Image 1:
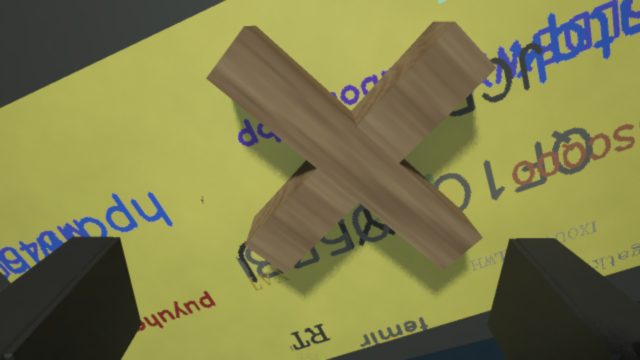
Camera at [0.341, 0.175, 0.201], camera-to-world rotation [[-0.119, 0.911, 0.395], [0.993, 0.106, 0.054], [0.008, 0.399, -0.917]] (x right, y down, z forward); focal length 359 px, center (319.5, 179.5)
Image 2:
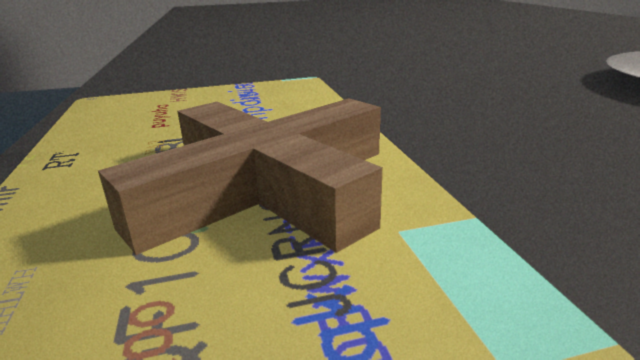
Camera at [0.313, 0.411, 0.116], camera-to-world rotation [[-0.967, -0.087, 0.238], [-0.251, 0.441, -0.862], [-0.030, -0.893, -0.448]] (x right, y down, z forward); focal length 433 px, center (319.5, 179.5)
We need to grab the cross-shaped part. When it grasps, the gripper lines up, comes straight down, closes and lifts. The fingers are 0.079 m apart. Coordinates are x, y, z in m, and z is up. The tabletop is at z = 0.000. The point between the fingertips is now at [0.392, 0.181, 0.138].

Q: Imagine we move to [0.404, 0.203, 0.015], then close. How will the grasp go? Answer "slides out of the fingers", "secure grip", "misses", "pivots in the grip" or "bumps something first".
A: secure grip

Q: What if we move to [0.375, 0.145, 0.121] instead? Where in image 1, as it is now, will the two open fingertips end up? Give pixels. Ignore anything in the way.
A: [4, 161] and [341, 163]

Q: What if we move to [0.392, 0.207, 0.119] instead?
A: [264, 243] and [556, 244]

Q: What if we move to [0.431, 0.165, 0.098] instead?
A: [149, 289] and [368, 290]

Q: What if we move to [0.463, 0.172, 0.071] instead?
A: [194, 307] and [364, 307]

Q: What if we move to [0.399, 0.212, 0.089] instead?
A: [289, 214] and [510, 215]

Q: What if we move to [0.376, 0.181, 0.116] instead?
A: [168, 175] and [476, 177]

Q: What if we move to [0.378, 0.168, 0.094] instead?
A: [154, 148] and [408, 150]
